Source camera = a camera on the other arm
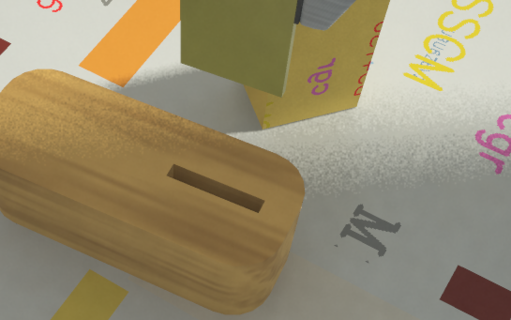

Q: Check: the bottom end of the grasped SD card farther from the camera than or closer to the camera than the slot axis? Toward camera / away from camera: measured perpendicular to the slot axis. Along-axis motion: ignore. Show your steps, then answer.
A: Lower end at (232, 77), slot at (215, 188)
Gap along the axis ≈ 36.4 mm
Pushed straight in, it lands at (222, 174)
Its miss has a component of 13.8 px farther from the camera
Scale that way ≈ 3.19 px/mm
Offset = 13.8 / 3.19 = 4.3 mm
=> farther
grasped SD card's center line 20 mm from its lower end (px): (237, 4)
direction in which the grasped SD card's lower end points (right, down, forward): [0.04, 0.48, 0.88]
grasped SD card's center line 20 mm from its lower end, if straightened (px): (238, 6)
